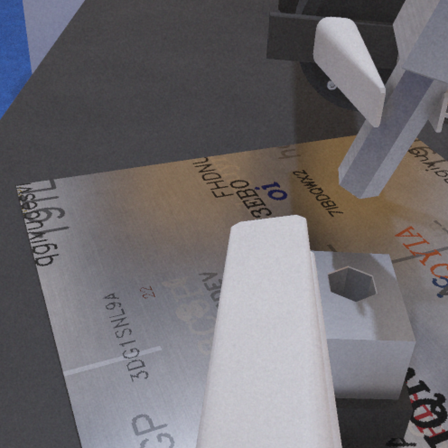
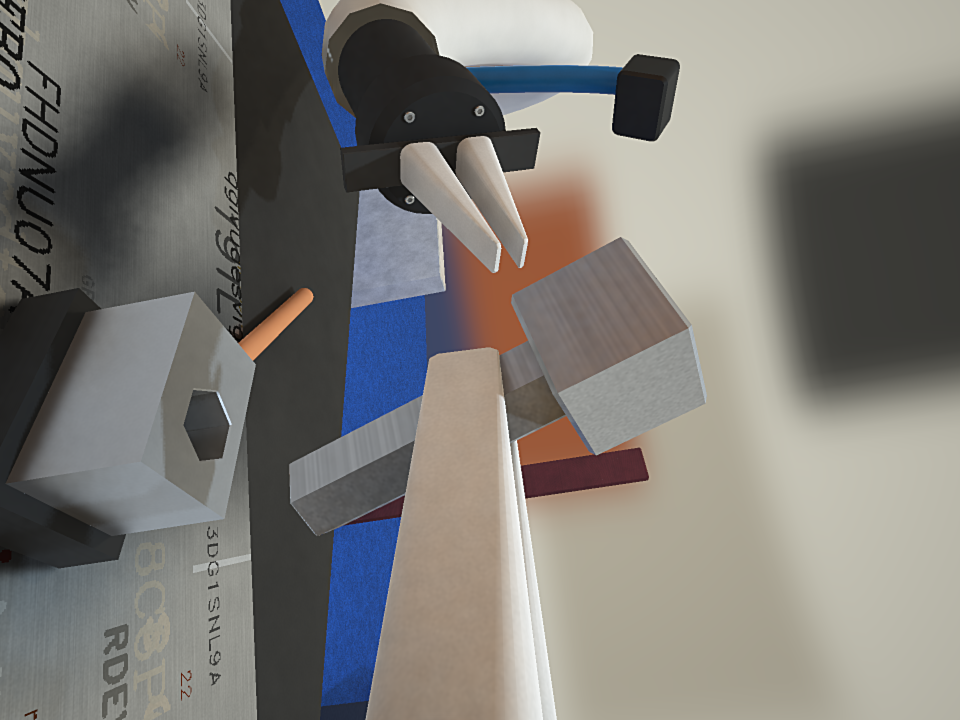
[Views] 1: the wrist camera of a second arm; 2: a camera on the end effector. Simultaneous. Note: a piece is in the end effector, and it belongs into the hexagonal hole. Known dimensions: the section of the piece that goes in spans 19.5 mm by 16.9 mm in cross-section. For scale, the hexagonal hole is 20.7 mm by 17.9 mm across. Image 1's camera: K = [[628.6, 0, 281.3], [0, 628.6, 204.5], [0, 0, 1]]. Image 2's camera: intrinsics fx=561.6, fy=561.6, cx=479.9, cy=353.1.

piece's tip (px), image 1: [357, 183]
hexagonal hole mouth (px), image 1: [351, 283]
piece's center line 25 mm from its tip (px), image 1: [385, 137]
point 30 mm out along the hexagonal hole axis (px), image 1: [364, 221]
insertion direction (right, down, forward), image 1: [-0.10, 0.83, 0.55]
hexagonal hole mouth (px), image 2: [209, 424]
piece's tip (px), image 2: [312, 497]
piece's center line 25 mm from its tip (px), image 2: [407, 450]
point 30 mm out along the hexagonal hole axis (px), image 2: [319, 406]
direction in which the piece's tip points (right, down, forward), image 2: [-0.88, 0.46, 0.15]
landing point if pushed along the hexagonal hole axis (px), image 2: [183, 517]
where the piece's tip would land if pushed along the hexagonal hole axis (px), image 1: [345, 244]
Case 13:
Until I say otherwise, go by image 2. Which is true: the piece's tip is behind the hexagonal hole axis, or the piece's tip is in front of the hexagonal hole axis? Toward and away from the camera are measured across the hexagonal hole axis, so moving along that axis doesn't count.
in front
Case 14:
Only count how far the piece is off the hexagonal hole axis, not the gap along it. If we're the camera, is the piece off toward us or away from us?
toward us
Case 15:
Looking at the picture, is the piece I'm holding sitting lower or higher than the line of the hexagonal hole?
lower
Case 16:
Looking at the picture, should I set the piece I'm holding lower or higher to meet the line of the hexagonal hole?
higher
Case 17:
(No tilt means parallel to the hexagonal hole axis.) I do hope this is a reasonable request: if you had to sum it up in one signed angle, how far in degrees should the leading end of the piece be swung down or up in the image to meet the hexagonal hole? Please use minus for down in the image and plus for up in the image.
+17°
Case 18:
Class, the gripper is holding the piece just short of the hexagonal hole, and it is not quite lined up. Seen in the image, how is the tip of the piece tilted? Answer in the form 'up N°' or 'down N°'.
down 17°
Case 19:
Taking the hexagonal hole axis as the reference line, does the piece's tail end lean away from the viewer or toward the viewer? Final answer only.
toward
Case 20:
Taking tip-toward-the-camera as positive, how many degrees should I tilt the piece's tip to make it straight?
6 degrees
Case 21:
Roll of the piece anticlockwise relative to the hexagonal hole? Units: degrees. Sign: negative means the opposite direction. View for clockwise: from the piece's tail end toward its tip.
-2
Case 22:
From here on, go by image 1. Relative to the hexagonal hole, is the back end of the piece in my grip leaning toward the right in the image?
Yes
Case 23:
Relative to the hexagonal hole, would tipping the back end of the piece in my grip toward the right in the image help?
No
